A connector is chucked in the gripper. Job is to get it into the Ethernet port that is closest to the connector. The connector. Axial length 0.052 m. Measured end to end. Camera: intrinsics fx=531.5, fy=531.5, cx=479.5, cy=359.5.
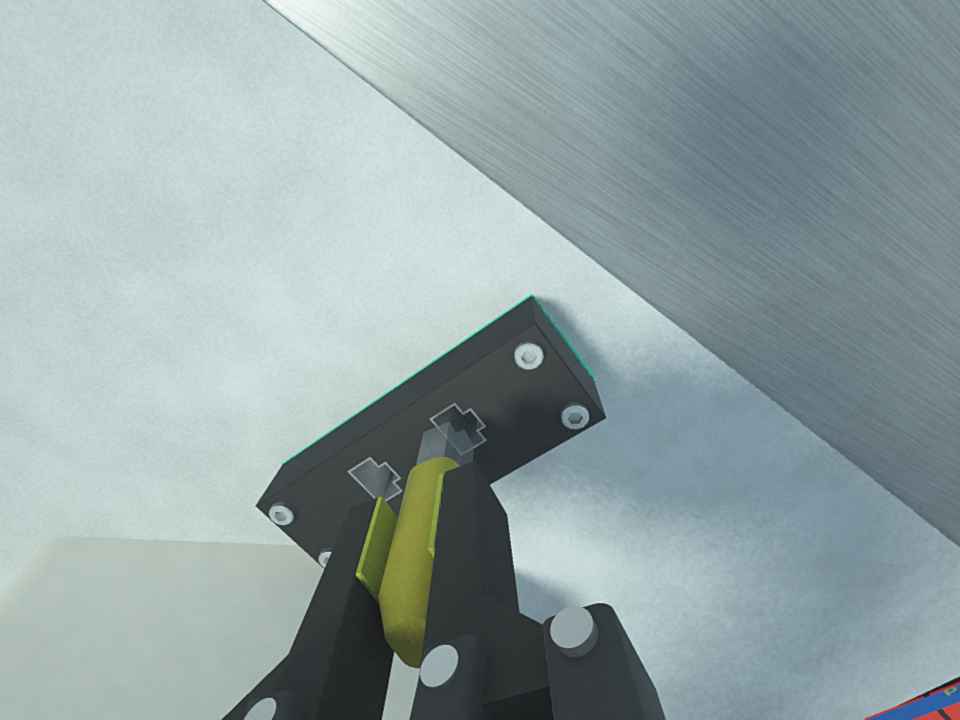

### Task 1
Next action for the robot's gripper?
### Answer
Twist the connector 11.0° counterclockwise, as seen from its tail end. Move the connector 0.17 cm right and 0.16 cm to the near side. Then guide it straight in.
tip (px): [448, 445]
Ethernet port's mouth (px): [458, 429]
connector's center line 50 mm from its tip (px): [420, 630]
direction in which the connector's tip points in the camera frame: [0.03, -0.40, 0.92]
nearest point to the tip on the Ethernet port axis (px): [456, 441]
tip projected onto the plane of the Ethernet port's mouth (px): [450, 434]
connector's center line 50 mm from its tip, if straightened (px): [413, 633]
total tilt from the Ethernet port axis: 1.4°
